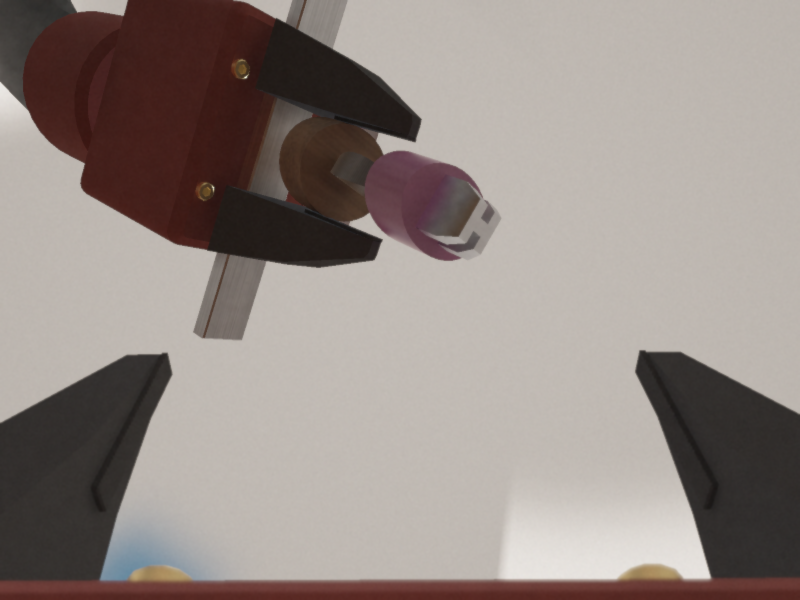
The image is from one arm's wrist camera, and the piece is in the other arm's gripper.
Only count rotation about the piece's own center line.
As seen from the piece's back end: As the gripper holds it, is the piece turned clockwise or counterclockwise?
counterclockwise
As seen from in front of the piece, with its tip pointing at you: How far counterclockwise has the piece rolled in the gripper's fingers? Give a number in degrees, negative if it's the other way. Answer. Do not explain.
-14.2
